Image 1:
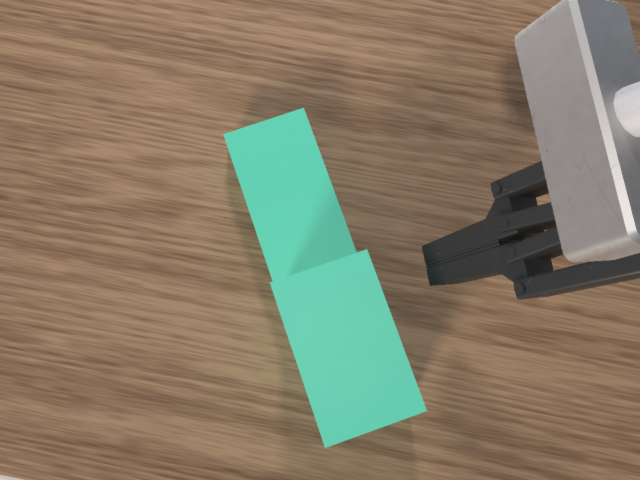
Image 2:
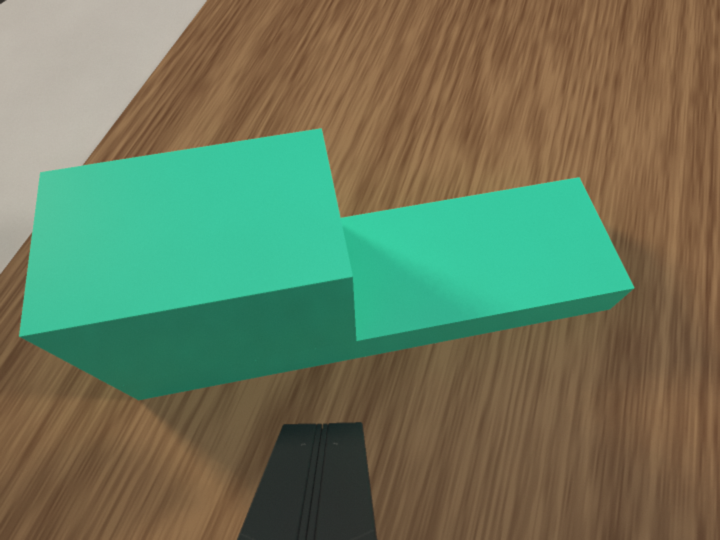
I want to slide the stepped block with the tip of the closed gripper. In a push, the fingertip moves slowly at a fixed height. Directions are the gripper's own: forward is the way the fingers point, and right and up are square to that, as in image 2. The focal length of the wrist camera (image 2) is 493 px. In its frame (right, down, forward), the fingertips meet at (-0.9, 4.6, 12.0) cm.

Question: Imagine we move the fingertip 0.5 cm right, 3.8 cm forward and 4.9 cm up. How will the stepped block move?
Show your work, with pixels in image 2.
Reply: The push goes from (324, 460) to (342, 238).
In image 2, it goes mostly up.
The center of mass is at (295, 274). Projected to the push's height, it's at (291, 261).
The push's line passes right of the center of mass.
Pushing up, right of the center of mass, turns it counterclockwise.
Answer: It slides, and turns counterclockwise by about 25° (seen from above).

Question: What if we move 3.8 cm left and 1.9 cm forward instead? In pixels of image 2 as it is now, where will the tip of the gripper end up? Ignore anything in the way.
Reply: (194, 426)
